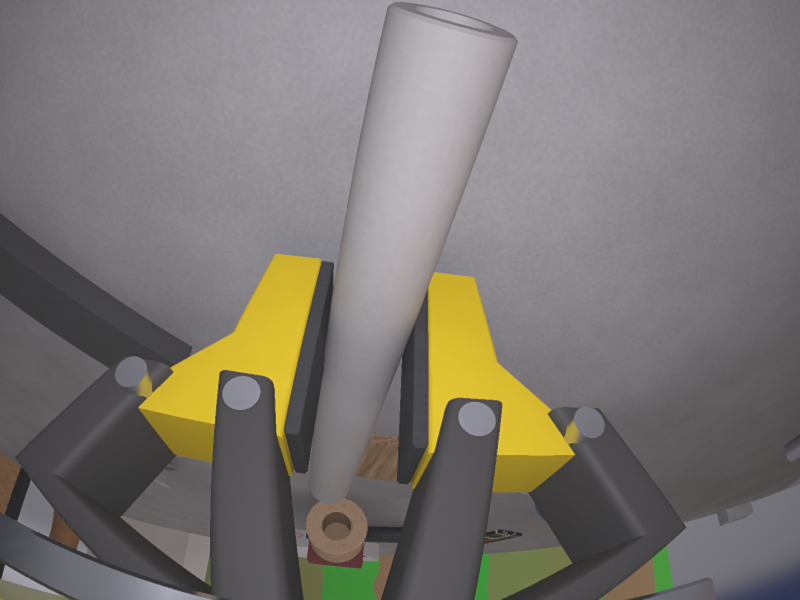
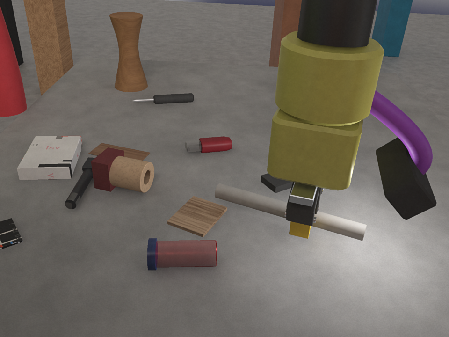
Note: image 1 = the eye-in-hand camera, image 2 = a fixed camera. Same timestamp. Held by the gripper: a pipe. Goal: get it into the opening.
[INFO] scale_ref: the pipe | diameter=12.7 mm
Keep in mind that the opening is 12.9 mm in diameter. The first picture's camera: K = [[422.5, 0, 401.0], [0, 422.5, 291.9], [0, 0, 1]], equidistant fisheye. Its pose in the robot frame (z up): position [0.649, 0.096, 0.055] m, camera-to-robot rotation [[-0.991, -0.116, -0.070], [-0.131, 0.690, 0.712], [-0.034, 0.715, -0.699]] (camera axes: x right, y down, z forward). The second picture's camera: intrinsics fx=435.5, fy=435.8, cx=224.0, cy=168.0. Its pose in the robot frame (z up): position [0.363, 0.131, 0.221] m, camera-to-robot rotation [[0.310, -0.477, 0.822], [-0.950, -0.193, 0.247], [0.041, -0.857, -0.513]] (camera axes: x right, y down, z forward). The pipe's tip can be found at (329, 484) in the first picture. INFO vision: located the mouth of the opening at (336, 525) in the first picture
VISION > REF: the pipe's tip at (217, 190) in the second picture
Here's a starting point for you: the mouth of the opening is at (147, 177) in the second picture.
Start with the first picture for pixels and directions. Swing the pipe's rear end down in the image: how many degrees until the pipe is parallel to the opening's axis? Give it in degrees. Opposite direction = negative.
1
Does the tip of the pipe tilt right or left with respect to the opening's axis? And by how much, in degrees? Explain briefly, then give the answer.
Tip at (329, 484)
50 mm back along its center line: (347, 410)
If it were straight, that would be at (325, 410)
The difference has a component of 22.2 px right
At about 4.89 px/mm, that's 22.2 / 4.89 = 4.5 mm
Its rear end leans asin(4.5 / 50) = 5° that way, so its tip points left
So: 5° left
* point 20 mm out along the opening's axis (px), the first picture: (336, 514)
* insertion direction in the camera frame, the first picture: [-0.13, 0.69, 0.71]
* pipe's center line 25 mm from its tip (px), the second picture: (245, 198)
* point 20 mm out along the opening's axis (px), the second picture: (168, 182)
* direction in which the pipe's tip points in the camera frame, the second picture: [-0.92, -0.25, 0.31]
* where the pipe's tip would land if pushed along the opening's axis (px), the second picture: (148, 175)
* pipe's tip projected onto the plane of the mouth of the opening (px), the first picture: (332, 526)
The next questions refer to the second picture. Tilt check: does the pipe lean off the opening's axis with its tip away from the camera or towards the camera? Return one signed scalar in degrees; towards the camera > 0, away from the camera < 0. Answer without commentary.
-4
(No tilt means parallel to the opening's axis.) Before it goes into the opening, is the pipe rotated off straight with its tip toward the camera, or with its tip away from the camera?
It's rotated with its tip away from the camera.
